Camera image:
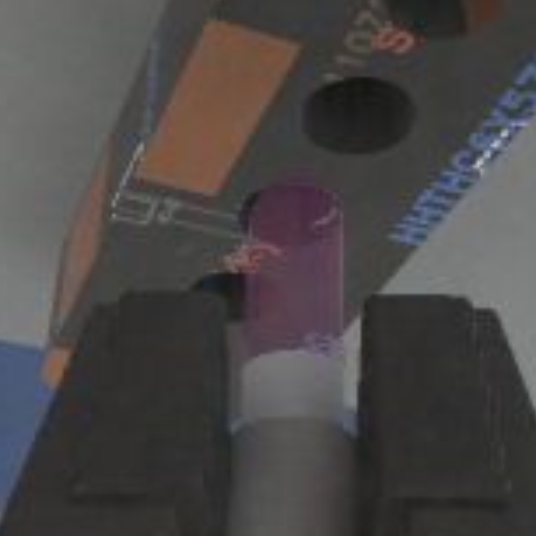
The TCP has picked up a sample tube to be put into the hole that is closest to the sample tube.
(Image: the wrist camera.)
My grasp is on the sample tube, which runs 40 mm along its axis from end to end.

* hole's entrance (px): [358, 117]
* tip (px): [296, 187]
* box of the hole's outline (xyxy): [300, 76, 417, 155]
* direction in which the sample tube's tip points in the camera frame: [0.00, -0.81, 0.59]
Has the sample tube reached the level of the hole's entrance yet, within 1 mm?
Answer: no
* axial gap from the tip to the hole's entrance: 8.5 mm
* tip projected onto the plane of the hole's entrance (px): [296, 120]
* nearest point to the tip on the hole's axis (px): [362, 184]
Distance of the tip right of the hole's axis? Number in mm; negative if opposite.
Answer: -6.2
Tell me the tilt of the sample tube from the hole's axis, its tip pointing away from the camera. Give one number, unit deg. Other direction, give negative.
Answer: -1.5
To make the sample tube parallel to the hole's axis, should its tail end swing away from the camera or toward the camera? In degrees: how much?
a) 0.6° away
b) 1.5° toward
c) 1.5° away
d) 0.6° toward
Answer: b
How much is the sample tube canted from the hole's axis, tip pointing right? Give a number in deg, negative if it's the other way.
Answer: +1.1
